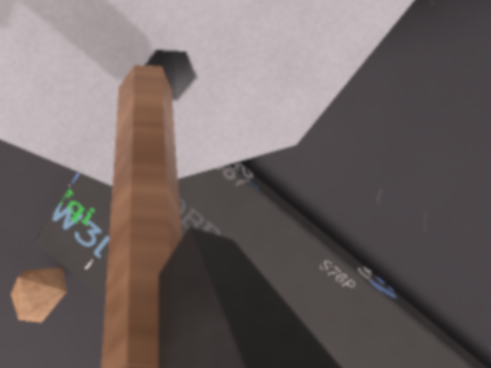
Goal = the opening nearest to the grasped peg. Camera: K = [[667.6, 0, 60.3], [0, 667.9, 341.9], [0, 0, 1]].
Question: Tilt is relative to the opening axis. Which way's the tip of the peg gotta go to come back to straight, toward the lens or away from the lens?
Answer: Toward

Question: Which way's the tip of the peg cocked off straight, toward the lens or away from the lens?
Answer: Away

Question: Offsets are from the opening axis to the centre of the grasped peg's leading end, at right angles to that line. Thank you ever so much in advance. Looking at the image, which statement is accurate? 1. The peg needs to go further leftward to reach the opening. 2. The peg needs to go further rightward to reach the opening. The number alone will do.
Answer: 2

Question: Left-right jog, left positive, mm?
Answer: -4 mm

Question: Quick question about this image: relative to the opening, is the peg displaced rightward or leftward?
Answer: It's displaced leftward.

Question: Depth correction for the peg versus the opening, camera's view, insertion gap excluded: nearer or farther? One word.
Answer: farther

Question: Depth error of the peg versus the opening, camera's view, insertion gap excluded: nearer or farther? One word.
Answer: nearer

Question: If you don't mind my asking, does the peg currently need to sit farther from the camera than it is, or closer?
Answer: farther

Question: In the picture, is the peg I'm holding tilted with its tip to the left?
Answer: No

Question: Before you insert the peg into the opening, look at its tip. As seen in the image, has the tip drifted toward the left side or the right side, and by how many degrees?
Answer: The right side, 3 degrees

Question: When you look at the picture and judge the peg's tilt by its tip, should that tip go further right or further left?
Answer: The tip should go further left.
